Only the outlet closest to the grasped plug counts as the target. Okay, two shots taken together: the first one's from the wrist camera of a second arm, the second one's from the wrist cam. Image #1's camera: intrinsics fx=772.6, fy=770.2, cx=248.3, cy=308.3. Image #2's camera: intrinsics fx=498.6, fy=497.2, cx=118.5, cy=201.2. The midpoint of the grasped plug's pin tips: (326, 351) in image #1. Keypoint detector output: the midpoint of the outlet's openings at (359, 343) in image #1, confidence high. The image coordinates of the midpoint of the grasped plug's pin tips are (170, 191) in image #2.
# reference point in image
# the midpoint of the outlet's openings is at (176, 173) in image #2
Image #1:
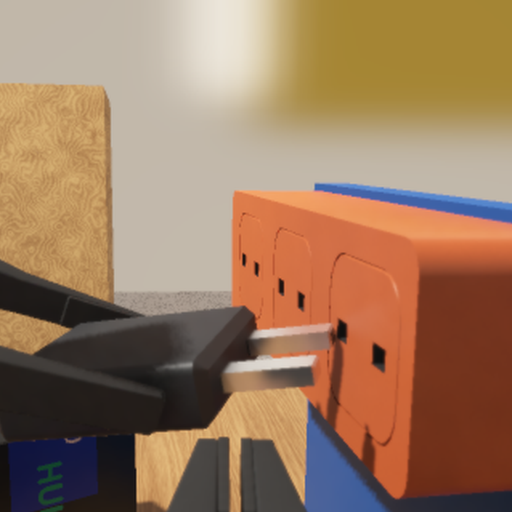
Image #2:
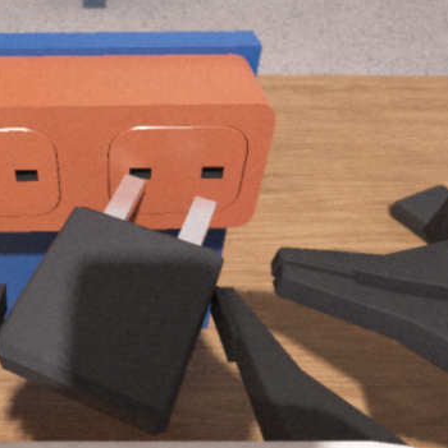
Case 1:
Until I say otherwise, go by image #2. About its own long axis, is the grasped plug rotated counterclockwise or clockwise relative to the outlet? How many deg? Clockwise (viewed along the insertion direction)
Clockwise, 2 degrees

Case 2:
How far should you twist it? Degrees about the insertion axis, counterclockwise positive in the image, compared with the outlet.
+2

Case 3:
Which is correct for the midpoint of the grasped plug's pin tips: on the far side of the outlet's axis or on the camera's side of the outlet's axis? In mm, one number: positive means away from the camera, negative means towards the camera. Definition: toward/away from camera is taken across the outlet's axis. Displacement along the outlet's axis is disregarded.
1.6

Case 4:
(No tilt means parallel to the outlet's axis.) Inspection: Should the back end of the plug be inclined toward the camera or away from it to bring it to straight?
The back end should be inclined 5° toward the camera.

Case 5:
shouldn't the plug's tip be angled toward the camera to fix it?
no

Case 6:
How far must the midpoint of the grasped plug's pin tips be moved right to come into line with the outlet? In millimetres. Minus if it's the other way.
2.8

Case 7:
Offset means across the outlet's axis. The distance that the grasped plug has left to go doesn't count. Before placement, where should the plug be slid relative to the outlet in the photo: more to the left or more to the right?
It should be slid more to the right.

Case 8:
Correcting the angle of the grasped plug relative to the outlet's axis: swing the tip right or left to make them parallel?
Left
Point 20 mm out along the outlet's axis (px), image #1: (260, 346)
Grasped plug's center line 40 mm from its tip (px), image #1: (142, 368)
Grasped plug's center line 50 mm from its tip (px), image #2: (101, 336)
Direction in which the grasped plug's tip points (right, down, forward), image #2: [0.39, -0.71, 0.59]
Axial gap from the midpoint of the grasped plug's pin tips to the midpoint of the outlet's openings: 6.0 mm
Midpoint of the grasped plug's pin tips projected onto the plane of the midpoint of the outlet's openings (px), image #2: (168, 178)
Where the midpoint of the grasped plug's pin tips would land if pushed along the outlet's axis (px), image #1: (354, 350)

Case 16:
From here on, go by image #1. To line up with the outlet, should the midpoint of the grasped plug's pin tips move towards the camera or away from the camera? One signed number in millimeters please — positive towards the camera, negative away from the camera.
2.9
